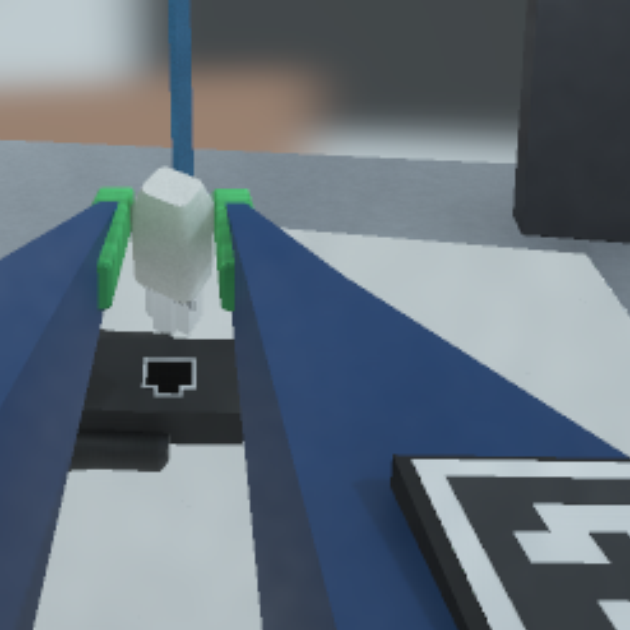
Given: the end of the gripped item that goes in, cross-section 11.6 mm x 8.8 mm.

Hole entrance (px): x=169, y=373
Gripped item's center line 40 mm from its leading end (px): x=172, y=192
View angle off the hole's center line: 32.1 degrees
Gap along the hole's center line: 22.4 mm
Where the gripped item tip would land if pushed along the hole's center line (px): x=175, y=369
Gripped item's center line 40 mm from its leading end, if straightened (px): x=172, y=192

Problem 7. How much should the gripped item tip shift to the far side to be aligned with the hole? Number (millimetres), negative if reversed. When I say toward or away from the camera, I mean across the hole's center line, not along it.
-1.0

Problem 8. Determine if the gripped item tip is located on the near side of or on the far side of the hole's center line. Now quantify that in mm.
Far side, 1.0 mm

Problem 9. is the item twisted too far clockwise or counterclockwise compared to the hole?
clockwise

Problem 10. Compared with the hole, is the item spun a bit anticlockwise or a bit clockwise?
clockwise
